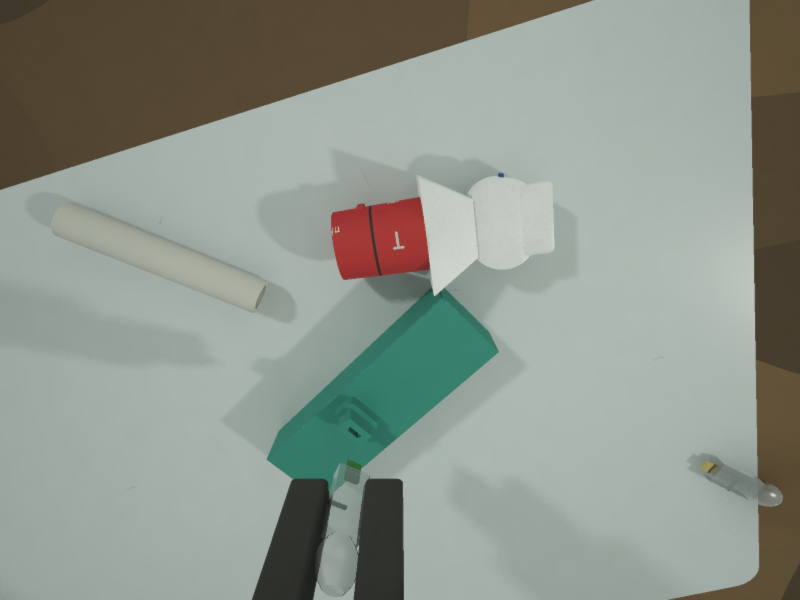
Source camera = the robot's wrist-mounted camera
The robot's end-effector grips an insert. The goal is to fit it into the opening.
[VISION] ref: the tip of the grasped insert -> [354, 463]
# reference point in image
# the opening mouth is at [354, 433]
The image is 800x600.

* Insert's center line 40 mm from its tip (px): [334, 578]
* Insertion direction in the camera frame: [0.00, -0.33, 0.95]
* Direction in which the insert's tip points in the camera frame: [0.01, -0.31, 0.95]
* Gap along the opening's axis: 15.2 mm
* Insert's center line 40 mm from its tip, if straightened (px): [337, 579]
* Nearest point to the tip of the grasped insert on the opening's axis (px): [349, 462]
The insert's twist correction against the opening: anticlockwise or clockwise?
The twist correction is clockwise.
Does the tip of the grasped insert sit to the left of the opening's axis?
No
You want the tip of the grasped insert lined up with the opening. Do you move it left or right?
Left
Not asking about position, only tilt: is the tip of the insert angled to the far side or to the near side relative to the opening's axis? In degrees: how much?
Far side, 1 deg
